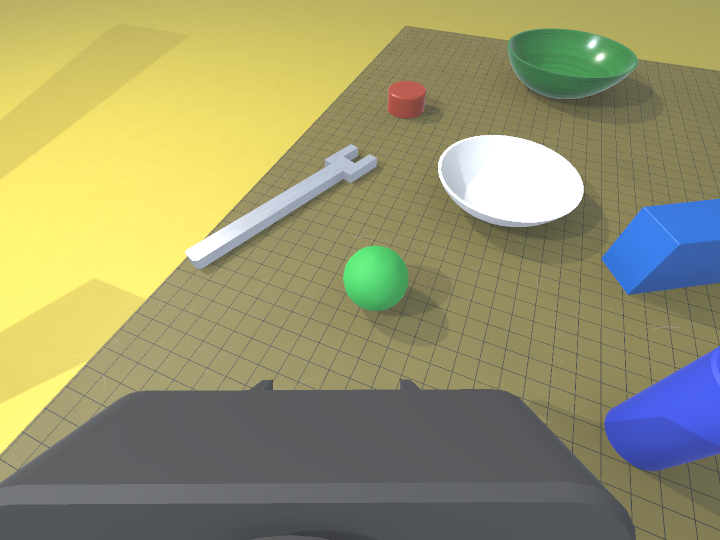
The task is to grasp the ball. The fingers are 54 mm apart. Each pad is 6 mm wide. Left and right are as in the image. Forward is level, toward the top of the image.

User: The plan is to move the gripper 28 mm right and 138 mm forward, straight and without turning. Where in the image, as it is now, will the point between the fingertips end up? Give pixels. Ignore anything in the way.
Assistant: (386, 181)

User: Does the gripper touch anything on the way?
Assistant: No.

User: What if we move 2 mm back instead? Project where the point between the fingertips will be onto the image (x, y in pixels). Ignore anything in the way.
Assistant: (336, 389)

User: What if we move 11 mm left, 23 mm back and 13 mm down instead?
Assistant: (309, 452)

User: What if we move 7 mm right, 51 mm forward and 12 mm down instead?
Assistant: (354, 300)

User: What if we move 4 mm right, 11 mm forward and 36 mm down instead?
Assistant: (347, 390)

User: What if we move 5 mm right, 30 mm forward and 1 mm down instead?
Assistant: (349, 325)

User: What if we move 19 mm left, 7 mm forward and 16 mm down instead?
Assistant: (298, 383)

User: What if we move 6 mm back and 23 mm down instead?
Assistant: (338, 417)

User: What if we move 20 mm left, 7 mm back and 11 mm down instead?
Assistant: (290, 411)
